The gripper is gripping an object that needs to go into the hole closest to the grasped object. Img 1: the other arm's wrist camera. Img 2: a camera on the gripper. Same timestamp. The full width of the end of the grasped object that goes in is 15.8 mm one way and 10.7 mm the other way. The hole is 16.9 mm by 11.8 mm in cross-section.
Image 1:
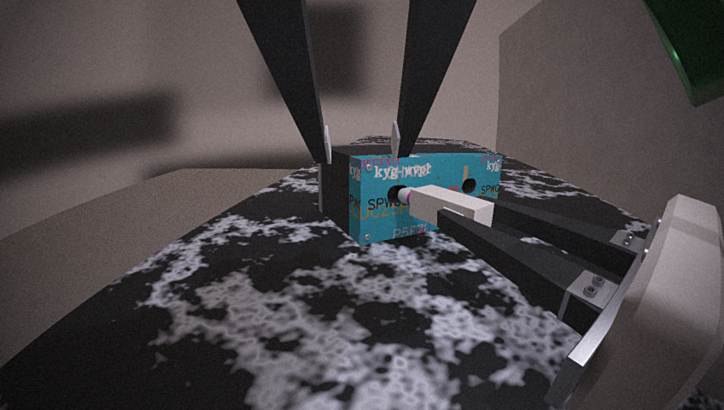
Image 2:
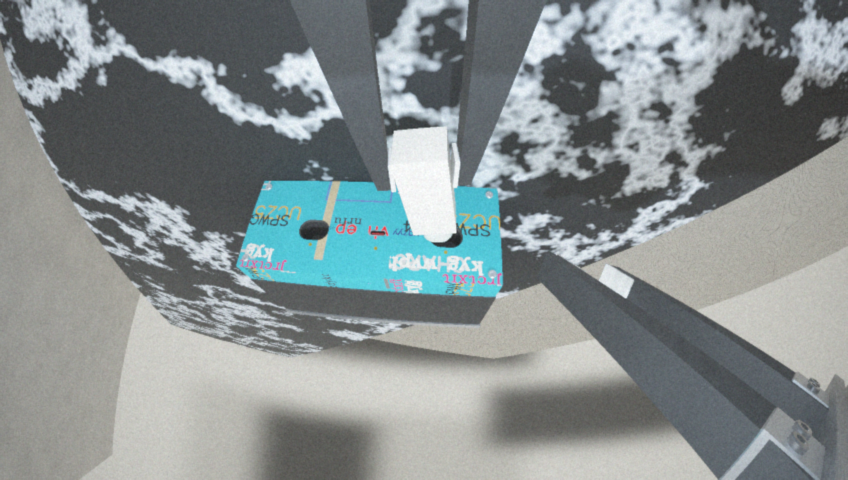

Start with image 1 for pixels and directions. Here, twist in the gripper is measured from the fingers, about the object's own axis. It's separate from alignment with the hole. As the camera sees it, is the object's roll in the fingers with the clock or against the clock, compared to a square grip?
with the clock
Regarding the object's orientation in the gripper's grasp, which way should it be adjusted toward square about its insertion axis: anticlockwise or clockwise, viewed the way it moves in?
Anticlockwise
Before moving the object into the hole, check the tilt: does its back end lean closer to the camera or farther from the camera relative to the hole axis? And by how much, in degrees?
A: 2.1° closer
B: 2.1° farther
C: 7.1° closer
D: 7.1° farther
D
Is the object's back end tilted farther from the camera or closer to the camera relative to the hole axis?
Farther
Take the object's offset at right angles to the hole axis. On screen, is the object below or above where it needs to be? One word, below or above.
above
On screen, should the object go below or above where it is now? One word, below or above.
below
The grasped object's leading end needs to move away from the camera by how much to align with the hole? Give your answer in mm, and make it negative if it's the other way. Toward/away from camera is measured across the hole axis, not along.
-3.8
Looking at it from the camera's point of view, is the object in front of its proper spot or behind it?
behind
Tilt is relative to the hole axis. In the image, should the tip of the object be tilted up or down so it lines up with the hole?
up
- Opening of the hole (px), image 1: (398, 194)
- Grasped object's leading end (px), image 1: (404, 193)
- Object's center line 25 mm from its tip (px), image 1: (429, 202)
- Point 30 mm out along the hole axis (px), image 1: (422, 205)
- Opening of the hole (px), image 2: (446, 236)
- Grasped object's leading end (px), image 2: (438, 235)
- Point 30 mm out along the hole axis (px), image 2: (449, 205)
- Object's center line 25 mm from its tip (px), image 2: (433, 209)
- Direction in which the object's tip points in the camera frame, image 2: [0.14, 0.47, 0.87]
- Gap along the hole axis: 1.8 mm
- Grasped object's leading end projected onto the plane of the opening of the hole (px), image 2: (438, 236)
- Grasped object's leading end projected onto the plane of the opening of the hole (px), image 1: (402, 193)
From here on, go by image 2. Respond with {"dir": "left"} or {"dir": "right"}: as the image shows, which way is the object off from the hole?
{"dir": "left"}
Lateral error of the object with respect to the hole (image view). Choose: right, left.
Left
